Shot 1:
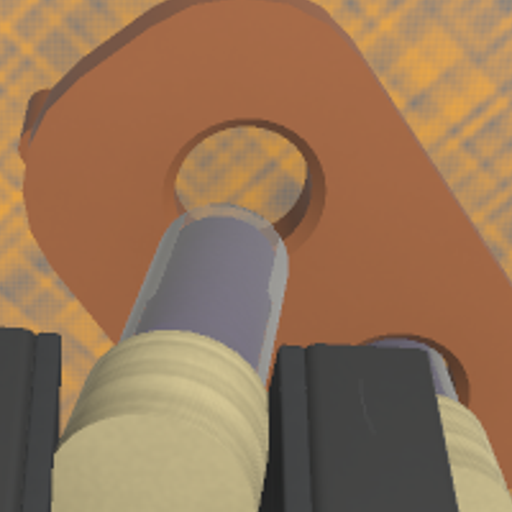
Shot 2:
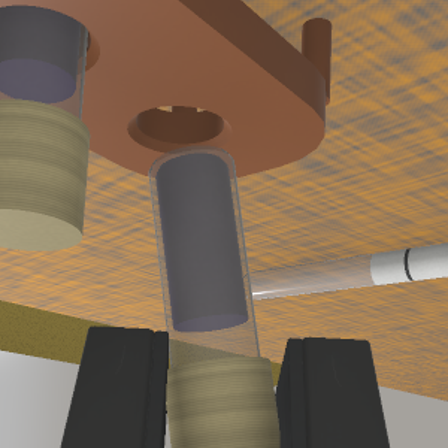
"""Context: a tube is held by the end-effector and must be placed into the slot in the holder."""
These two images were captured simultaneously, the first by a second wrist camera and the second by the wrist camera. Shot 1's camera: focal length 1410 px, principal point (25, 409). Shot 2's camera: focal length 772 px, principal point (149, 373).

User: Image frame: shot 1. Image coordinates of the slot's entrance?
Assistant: (243, 196)
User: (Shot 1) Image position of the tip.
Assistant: (222, 261)
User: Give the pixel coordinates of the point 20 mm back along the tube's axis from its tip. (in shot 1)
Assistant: (196, 347)
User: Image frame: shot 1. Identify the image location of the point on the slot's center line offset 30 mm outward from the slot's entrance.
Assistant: (264, 324)
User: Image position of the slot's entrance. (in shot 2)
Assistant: (179, 131)
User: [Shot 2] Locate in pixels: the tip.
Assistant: (190, 163)
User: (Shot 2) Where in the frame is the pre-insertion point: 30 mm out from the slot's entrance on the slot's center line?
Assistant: (169, 307)
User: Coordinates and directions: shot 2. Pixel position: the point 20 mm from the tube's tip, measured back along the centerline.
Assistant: (205, 284)
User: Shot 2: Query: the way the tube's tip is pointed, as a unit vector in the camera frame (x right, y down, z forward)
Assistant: [-0.11, -0.98, 0.15]
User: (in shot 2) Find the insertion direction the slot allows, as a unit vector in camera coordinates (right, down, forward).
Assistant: [0.06, -0.99, 0.15]
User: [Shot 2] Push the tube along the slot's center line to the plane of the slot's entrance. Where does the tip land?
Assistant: (193, 119)
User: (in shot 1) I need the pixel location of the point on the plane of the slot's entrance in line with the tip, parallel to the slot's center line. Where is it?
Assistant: (219, 233)
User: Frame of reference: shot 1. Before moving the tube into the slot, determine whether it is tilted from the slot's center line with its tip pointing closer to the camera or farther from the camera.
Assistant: Farther
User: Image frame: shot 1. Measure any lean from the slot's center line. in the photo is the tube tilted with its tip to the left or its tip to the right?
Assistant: right
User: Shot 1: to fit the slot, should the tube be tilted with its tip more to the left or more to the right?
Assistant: left
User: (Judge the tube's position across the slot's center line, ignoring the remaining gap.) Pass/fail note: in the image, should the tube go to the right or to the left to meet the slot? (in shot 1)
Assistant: To the right
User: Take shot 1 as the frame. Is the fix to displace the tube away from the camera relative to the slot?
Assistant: No
